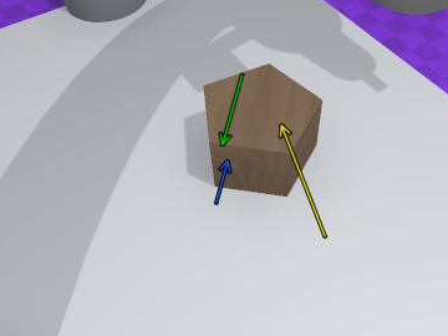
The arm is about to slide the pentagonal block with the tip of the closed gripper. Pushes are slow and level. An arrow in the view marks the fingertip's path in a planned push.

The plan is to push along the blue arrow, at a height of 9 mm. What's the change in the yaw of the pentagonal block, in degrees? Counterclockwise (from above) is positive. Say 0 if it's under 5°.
-27
